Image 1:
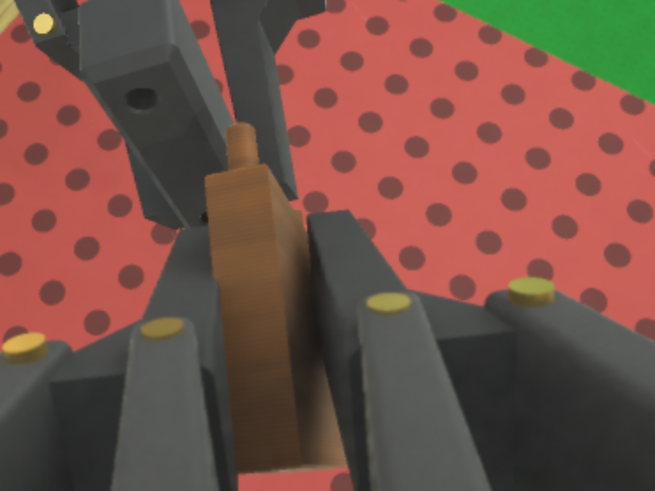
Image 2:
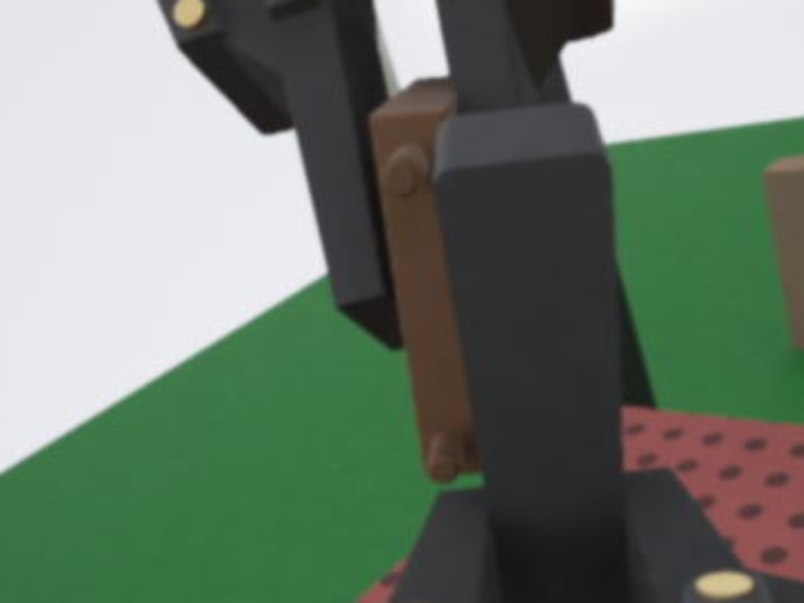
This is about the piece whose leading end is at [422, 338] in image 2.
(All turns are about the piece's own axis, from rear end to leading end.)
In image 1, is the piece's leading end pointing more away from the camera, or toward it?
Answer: Away
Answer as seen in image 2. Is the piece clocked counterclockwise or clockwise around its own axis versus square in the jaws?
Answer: Clockwise
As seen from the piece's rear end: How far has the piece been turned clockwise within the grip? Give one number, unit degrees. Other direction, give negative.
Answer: -11
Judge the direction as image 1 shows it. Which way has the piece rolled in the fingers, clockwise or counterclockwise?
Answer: Counterclockwise
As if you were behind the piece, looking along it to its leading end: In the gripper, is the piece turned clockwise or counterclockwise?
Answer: Counterclockwise
